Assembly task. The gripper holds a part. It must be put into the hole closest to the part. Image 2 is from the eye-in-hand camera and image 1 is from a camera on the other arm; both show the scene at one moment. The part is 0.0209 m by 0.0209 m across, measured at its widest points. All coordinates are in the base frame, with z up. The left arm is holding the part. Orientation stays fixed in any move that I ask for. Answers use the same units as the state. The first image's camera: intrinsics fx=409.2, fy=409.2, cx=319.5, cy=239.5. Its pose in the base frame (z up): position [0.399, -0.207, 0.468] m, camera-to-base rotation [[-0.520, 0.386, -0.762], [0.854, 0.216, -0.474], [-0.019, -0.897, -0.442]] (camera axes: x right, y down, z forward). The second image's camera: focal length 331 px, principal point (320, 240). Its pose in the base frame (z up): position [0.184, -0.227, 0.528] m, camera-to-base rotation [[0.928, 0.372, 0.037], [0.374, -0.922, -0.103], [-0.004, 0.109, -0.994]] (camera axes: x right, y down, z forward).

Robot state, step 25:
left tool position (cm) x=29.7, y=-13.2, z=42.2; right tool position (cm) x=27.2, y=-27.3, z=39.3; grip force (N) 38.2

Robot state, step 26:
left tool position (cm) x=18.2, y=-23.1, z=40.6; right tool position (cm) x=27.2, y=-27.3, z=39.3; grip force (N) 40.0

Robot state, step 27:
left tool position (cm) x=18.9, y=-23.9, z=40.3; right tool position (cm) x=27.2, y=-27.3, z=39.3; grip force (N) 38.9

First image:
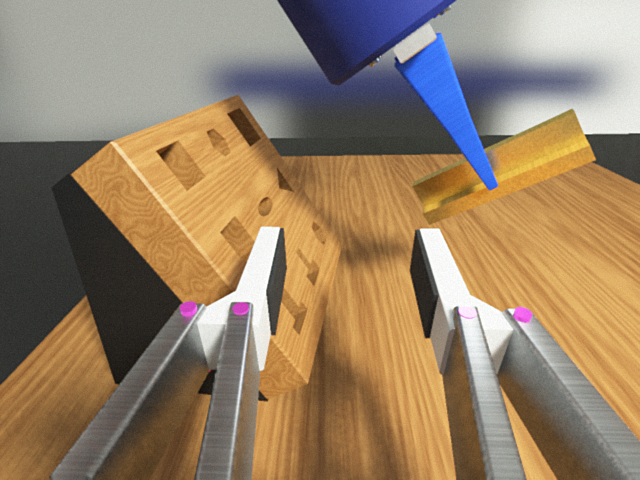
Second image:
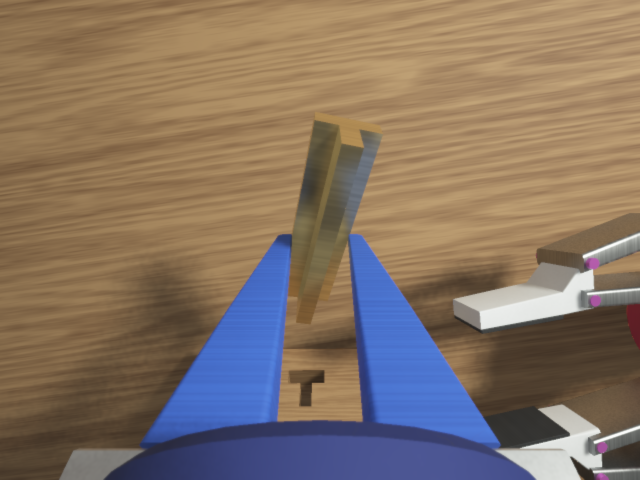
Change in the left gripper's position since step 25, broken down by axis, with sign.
x=-10.8, y=-10.7, z=-1.9
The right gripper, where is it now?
x=27.2, y=-27.3, z=39.3
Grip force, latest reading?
38.9 N
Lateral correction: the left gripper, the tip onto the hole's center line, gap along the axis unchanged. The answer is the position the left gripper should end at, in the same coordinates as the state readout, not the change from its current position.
x=18.7, y=-23.8, z=40.0
